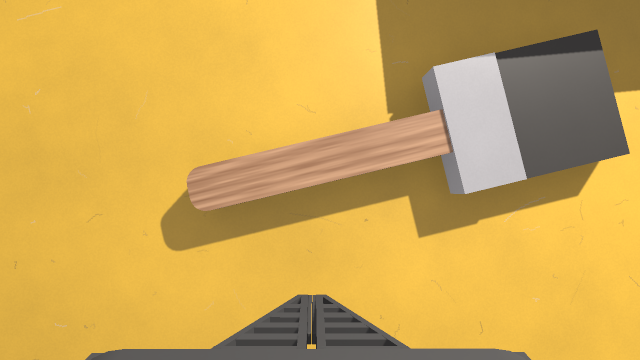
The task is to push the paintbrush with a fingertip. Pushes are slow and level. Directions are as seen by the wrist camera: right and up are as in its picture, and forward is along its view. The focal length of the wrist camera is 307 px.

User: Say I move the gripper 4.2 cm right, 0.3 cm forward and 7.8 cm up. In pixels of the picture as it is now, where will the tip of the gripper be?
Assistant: (410, 112)

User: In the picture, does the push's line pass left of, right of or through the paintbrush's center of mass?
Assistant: Left of it

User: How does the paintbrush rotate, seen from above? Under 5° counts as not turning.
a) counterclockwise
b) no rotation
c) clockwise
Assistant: c

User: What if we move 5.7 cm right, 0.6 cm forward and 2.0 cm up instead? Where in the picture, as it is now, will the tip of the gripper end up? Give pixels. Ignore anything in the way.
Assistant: (443, 247)
